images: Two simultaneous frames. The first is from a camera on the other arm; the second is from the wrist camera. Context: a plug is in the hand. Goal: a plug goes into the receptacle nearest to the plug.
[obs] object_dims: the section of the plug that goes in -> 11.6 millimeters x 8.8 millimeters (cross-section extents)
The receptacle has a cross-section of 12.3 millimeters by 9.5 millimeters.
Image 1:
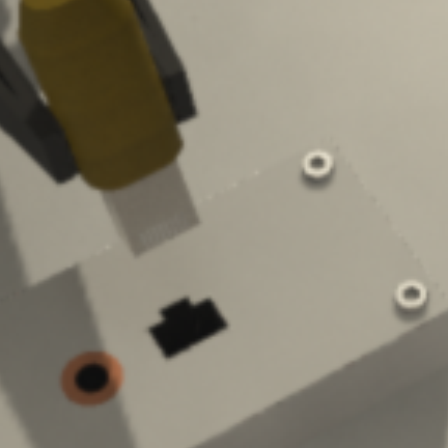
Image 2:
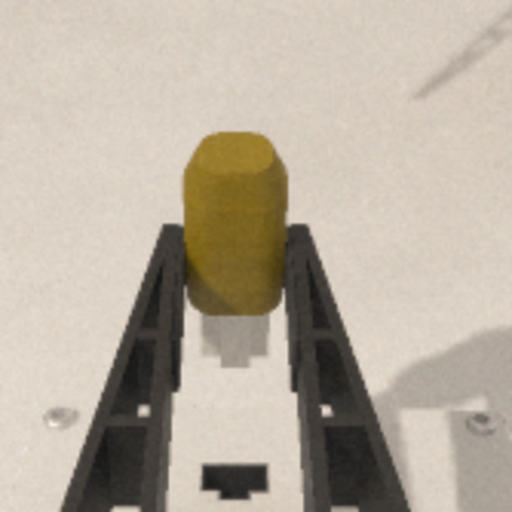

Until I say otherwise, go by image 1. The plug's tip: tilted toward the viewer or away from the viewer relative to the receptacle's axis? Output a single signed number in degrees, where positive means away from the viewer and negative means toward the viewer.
-17
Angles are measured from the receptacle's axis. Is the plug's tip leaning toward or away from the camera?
It's leaning toward the camera.
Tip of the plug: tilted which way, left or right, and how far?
5° to the right
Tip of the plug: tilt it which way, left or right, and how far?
5° to the left
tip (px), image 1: (160, 230)
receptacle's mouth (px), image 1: (188, 328)
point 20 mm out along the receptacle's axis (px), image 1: (170, 266)
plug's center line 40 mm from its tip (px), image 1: (75, 21)
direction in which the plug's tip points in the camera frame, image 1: [0.16, 0.65, 0.74]
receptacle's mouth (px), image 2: (234, 477)
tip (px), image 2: (234, 343)
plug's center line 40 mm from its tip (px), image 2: (235, 181)
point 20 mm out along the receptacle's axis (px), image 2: (234, 390)
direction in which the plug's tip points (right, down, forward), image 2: [0.00, 0.74, 0.67]
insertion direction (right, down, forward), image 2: [0.00, 0.91, 0.42]
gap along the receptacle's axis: 0.0303 m
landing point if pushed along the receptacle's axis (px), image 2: (234, 477)
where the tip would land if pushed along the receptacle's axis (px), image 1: (188, 327)
